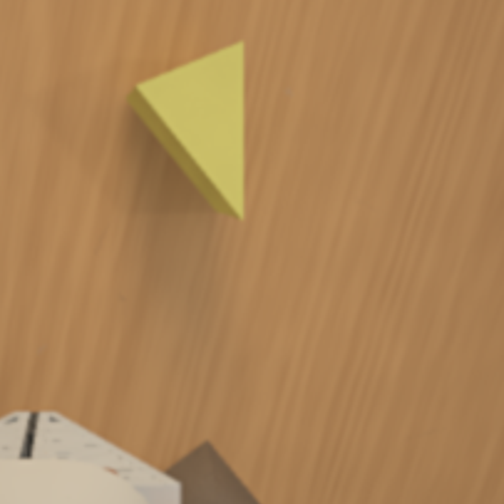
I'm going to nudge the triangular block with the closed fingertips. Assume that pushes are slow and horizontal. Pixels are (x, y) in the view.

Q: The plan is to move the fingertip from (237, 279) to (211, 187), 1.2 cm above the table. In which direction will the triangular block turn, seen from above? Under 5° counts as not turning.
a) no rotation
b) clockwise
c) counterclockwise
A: a
